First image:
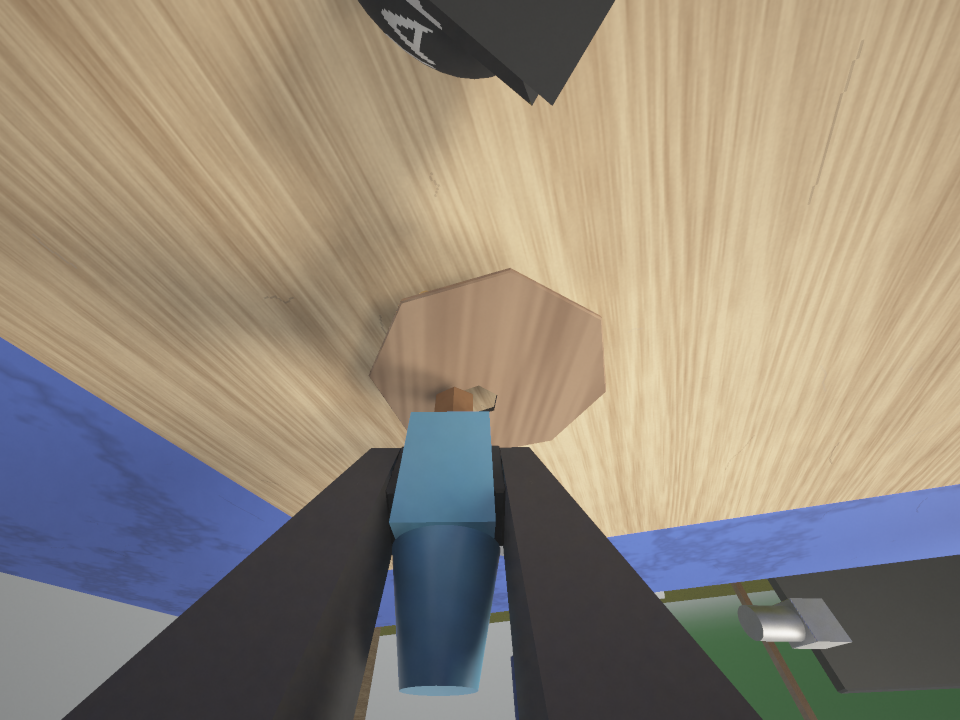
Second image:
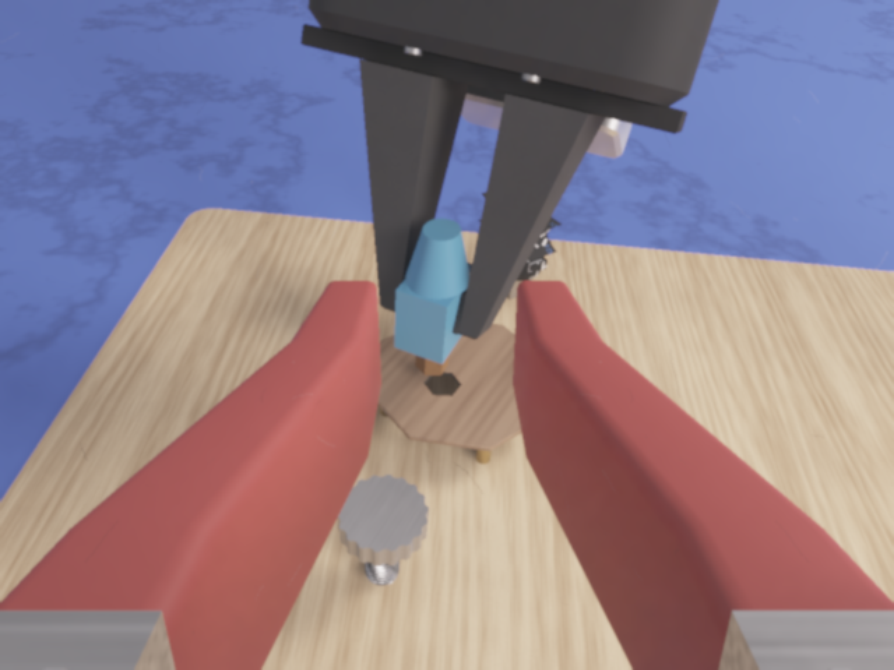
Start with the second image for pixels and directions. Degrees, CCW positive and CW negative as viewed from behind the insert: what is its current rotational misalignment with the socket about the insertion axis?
6°
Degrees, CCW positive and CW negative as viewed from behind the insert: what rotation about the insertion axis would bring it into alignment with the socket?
-6°
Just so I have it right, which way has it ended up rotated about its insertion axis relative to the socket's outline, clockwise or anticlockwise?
Anticlockwise
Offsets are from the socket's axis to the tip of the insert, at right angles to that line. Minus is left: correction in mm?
4.3 mm
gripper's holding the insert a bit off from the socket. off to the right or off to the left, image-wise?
to the left
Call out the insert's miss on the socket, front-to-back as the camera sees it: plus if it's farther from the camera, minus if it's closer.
+5.4 mm
